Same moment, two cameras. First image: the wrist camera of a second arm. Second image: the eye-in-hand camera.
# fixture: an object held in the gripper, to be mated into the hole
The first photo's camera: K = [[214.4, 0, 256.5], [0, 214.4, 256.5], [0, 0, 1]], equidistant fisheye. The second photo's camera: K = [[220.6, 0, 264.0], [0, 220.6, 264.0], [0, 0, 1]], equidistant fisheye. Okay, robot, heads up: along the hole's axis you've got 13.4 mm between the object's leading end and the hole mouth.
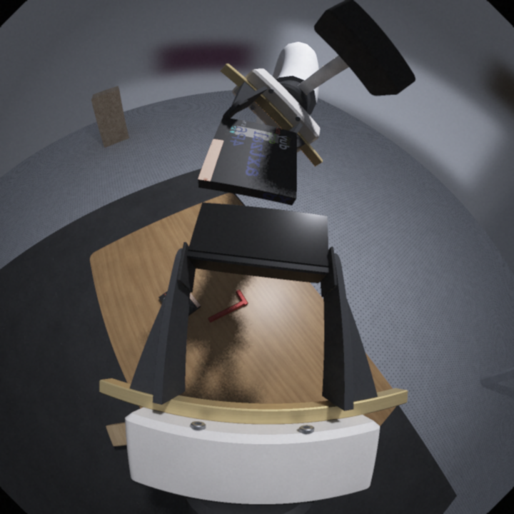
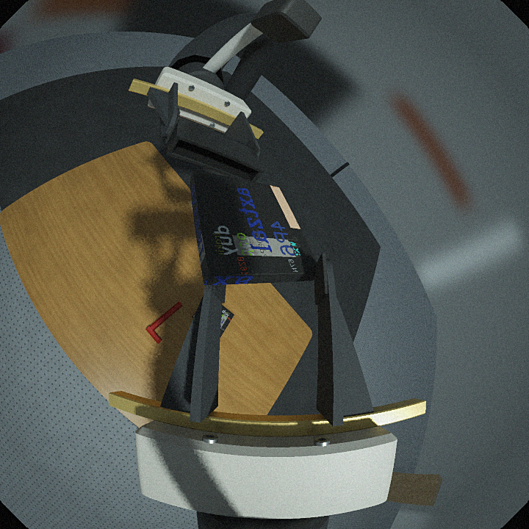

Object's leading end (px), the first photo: [246, 192]
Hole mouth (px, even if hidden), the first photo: [263, 215]
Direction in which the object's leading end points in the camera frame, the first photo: [-0.11, 0.93, -0.36]
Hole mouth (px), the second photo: [218, 162]
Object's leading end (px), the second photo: [237, 183]
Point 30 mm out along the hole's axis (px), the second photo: [226, 198]
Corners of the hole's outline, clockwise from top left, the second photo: [179, 140], [259, 172], [251, 182], [172, 153]
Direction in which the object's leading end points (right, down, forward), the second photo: [-0.29, -0.83, 0.47]
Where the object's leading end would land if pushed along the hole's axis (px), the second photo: [233, 169]
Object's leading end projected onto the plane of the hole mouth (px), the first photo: [242, 214]

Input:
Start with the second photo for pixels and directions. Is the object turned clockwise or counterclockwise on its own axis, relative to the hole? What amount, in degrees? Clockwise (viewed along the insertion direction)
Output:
Counterclockwise, 11°

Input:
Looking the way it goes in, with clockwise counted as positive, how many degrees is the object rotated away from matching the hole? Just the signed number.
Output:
-11

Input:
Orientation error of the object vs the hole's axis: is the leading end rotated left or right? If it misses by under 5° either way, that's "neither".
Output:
neither

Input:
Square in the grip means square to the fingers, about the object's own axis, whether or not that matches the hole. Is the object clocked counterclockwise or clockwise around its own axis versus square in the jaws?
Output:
Clockwise

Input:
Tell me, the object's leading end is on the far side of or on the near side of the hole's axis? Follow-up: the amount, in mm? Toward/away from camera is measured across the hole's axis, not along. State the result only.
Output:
Far side, 7.1 mm

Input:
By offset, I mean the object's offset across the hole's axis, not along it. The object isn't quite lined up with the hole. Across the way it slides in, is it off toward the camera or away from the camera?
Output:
away

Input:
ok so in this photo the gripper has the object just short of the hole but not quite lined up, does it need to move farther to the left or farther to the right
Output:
farther to the left

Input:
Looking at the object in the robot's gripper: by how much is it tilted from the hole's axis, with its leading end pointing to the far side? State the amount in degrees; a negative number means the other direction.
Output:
+1

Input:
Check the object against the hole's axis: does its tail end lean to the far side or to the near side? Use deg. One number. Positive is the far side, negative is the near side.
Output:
-1

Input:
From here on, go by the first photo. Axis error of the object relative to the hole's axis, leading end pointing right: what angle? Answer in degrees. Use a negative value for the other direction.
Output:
+1

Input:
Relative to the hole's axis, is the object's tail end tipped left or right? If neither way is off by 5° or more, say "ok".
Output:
ok

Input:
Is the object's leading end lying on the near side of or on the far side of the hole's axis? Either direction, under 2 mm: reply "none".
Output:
none
